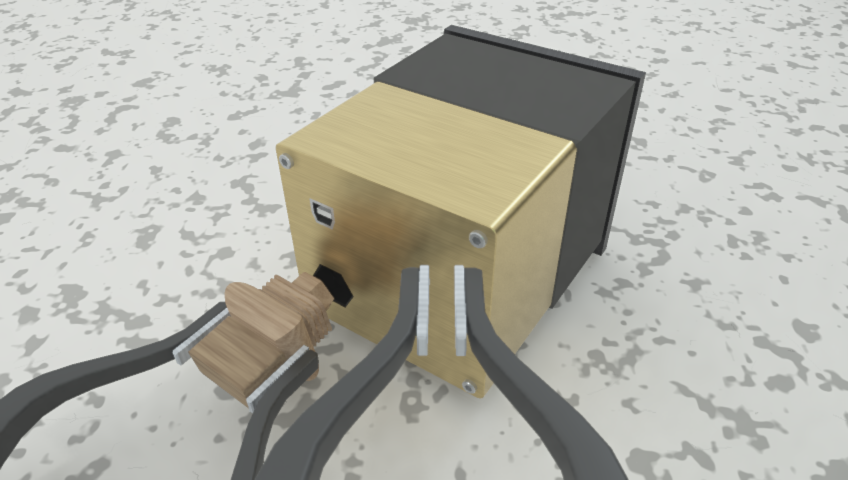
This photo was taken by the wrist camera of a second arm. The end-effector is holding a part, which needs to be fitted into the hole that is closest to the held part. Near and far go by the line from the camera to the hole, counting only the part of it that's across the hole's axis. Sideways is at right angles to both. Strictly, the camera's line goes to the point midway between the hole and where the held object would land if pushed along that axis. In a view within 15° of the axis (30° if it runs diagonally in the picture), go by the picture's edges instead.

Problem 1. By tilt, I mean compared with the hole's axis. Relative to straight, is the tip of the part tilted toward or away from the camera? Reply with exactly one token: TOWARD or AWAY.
TOWARD
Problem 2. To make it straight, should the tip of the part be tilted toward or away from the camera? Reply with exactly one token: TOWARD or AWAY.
AWAY
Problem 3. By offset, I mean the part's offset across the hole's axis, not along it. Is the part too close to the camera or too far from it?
Too far
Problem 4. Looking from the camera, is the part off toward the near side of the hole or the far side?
Far side
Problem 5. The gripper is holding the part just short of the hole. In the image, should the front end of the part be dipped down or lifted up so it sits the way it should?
down
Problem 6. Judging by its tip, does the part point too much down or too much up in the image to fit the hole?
up
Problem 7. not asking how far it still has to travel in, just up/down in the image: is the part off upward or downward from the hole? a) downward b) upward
b
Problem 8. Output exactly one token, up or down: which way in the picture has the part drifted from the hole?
up
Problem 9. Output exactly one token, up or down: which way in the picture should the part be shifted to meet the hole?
down
